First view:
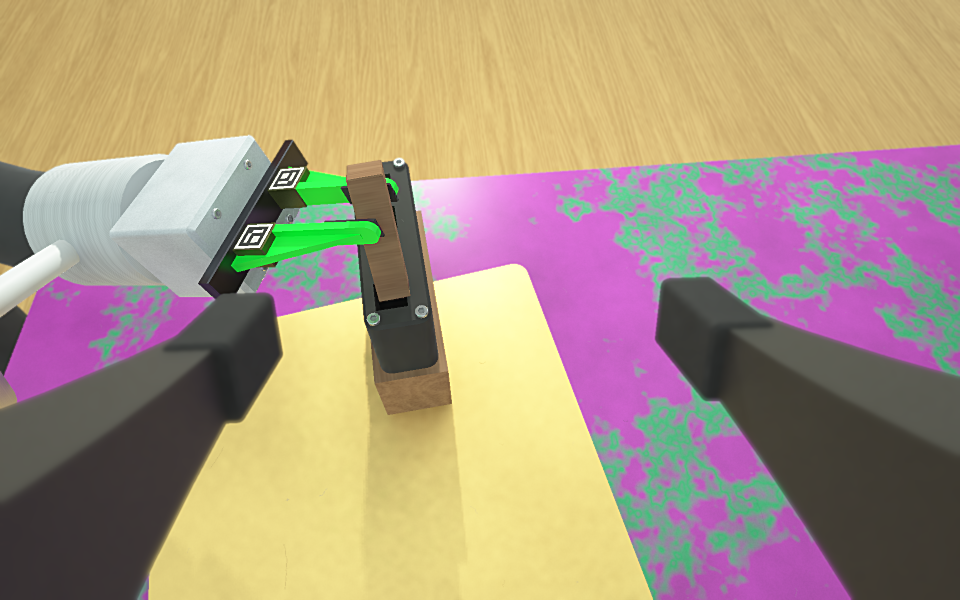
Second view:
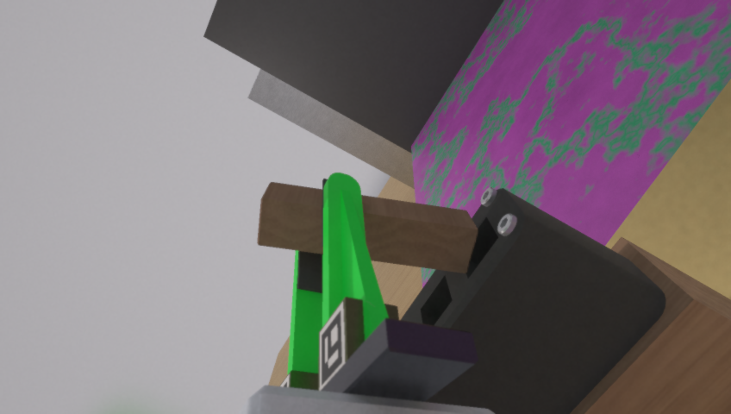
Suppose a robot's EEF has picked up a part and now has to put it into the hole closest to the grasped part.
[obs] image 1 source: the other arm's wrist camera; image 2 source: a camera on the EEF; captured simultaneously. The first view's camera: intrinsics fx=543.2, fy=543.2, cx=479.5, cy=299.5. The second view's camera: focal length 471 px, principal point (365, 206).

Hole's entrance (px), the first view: (390, 294)
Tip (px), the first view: (394, 290)
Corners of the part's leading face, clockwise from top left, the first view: (379, 284), (407, 279), (409, 296), (380, 301)
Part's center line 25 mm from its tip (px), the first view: (384, 251)
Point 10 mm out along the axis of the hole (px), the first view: (387, 284)
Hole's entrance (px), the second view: (477, 246)
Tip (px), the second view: (467, 241)
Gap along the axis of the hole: 0.003 m
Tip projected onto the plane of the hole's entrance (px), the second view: (474, 245)
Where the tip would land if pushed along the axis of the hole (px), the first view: (395, 293)
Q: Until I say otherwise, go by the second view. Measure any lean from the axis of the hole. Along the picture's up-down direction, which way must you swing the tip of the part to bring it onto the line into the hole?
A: Downward
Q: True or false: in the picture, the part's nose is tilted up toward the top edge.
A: True
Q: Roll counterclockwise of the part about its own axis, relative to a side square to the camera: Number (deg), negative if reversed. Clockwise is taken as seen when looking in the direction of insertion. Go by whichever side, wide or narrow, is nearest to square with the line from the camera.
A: -23
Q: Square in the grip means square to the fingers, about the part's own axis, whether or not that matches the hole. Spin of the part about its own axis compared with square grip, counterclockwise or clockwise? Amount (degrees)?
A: 24° counterclockwise
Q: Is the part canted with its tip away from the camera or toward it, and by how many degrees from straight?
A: Tip toward the camera, 4°
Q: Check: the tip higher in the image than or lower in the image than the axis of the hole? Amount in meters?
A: 0.000 m
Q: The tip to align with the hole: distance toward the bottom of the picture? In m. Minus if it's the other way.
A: 0.000
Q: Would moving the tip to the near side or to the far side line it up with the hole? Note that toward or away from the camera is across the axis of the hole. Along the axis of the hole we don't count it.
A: Near side
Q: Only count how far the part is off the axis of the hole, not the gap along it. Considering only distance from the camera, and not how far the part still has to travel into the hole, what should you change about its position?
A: Move it closer to the camera
